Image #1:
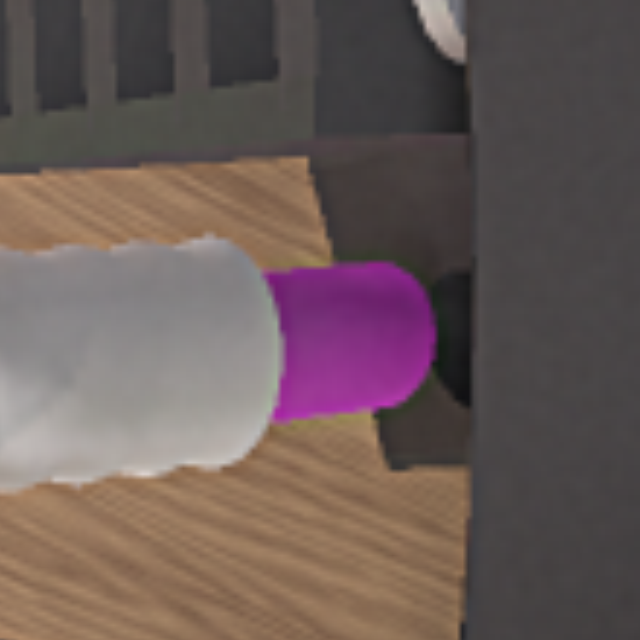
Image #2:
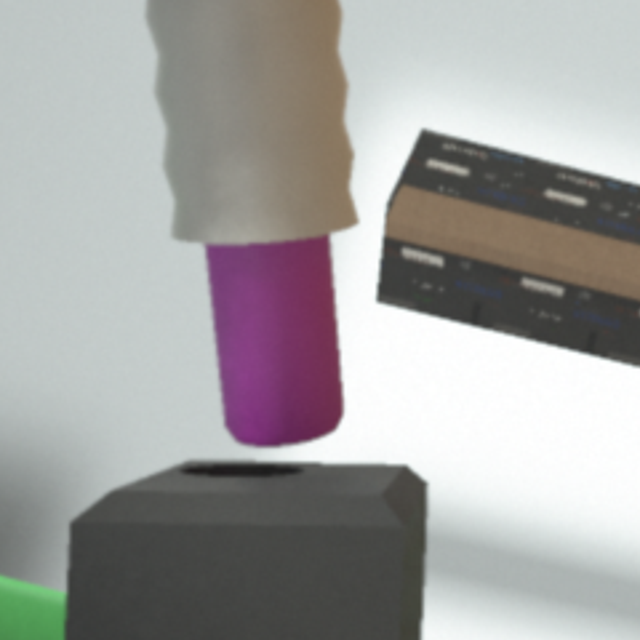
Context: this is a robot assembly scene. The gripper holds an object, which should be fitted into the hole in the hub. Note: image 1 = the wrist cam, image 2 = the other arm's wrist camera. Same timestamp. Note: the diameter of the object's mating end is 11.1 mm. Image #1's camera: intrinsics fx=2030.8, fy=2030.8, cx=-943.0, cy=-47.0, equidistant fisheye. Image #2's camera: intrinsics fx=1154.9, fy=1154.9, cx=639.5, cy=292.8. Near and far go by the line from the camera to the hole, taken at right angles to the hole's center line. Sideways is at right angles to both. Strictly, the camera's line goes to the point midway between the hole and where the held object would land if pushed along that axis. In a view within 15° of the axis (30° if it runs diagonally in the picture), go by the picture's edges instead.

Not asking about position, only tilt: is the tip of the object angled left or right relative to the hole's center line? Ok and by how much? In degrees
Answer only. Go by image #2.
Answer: Right, 8 deg
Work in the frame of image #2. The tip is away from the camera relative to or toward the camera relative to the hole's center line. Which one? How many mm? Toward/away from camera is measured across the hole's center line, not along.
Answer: Toward, 3.3 mm
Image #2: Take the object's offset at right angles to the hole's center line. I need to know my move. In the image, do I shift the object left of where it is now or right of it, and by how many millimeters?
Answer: Left of it, 3.8 mm
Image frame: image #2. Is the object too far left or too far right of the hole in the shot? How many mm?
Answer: Right, 3.8 mm
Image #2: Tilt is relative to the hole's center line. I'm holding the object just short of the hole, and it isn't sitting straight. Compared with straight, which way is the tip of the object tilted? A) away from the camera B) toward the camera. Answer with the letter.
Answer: A
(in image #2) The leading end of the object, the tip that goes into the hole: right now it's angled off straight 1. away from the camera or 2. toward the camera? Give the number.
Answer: 1
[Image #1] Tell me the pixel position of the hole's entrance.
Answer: (472, 342)
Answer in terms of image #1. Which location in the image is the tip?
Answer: (392, 333)
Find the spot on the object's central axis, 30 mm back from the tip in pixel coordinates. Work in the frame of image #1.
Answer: (95, 362)
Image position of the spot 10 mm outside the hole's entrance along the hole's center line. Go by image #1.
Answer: (382, 387)
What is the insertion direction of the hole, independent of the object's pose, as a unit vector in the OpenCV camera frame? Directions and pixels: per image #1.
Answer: [0.97, -0.24, 0.10]
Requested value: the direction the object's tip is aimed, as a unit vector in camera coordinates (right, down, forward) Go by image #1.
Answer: [0.99, 0.02, 0.13]
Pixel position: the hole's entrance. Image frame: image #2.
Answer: (243, 470)
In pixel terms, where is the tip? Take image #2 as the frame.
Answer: (287, 430)
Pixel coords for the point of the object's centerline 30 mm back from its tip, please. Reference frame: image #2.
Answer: (255, 111)
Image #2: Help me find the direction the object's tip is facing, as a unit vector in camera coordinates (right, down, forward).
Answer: [0.03, 0.98, 0.22]
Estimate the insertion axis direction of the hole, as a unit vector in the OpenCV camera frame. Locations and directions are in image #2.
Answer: [-0.03, 1.00, -0.04]
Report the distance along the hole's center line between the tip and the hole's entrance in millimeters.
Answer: 4.2 mm
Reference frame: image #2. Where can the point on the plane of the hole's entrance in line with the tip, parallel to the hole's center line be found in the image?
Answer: (285, 474)
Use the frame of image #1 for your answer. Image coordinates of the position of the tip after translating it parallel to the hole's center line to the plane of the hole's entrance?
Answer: (428, 316)
